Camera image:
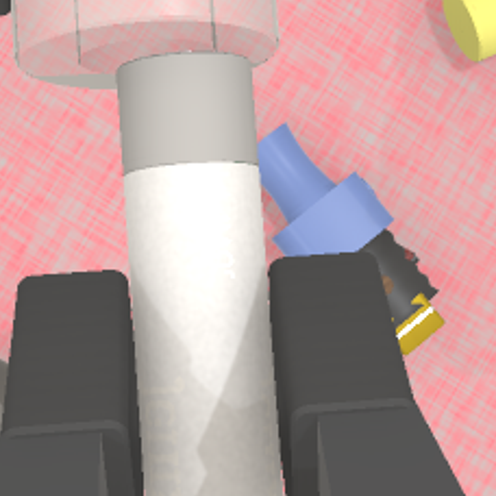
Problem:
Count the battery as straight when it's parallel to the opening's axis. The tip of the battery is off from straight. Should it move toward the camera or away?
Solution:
away

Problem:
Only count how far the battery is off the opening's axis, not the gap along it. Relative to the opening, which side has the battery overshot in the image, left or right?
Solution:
Right
